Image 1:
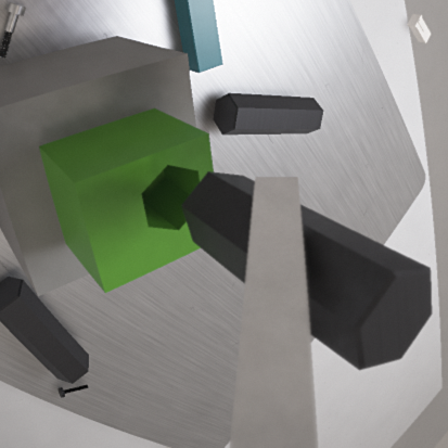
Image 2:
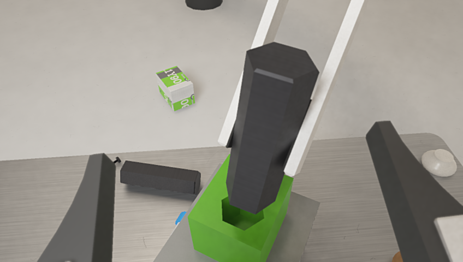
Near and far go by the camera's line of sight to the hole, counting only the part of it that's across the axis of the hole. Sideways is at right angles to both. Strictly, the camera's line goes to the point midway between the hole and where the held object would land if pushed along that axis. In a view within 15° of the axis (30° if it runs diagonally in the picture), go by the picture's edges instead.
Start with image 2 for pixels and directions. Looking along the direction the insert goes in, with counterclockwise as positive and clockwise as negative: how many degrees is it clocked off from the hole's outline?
5°

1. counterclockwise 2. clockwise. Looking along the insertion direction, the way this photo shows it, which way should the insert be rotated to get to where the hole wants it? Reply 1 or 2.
2

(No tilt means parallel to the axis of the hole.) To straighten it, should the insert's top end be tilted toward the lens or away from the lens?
Toward the lens, 3 degrees.

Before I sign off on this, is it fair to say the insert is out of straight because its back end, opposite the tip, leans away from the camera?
Yes

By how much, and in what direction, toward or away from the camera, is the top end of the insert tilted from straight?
3° away from the camera

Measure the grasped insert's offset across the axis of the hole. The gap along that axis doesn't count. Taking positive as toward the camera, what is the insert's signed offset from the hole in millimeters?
+5 mm

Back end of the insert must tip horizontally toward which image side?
Left

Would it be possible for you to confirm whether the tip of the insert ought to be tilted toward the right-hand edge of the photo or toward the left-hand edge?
It ought to be tilted toward the right-hand edge.

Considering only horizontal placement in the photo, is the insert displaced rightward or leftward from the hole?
It's displaced rightward.

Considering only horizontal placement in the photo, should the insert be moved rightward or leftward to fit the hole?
It should be moved leftward.

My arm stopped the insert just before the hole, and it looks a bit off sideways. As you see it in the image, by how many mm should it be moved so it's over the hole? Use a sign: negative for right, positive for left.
+4 mm
